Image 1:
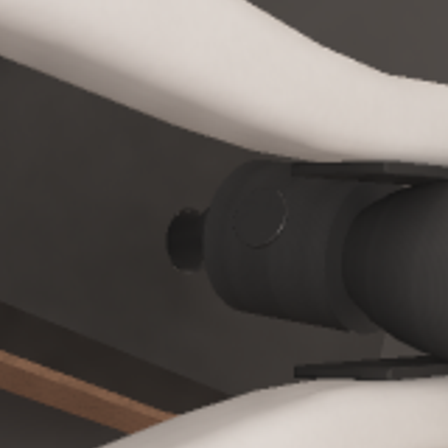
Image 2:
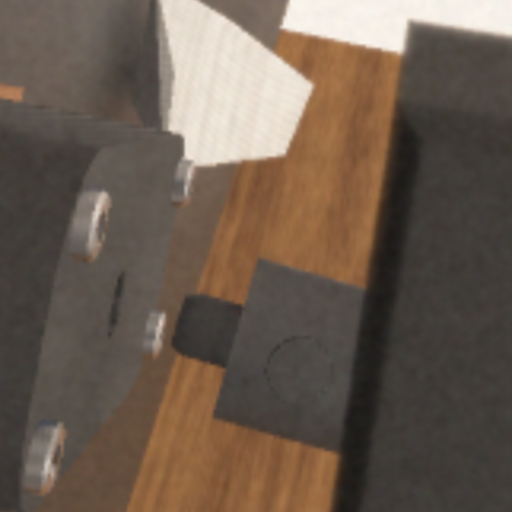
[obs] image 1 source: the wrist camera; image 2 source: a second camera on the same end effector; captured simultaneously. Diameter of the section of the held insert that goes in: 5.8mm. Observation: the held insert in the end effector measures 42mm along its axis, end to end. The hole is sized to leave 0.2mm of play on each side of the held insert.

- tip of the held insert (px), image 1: [213, 228]
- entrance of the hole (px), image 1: [189, 241]
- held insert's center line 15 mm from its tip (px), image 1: [339, 250]
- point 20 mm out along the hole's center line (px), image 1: [354, 249]
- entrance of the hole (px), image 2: [117, 302]
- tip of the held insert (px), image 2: [178, 320]
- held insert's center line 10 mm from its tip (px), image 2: [285, 351]
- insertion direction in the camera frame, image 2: [-0.98, -0.20, -0.02]
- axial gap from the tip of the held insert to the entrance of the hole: 6 mm
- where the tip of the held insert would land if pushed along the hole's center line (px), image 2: [110, 307]
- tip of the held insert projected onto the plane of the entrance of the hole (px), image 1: [163, 226]
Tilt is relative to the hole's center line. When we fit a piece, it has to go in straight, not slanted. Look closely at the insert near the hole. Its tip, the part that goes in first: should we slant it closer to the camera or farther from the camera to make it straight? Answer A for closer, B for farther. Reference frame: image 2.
B
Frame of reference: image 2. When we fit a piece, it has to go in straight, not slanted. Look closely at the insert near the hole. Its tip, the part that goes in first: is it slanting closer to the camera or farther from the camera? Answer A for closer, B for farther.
A
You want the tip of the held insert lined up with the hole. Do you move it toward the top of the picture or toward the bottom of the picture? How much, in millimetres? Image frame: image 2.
1 mm up
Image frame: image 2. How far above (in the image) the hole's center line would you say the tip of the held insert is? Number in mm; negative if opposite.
-1
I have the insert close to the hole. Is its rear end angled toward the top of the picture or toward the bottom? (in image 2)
Bottom
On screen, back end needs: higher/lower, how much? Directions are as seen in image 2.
Higher, 4.8°
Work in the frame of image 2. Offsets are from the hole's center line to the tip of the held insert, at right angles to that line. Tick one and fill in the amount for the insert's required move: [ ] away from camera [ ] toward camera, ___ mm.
Away from camera, 4 mm
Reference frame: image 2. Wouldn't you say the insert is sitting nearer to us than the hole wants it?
Yes
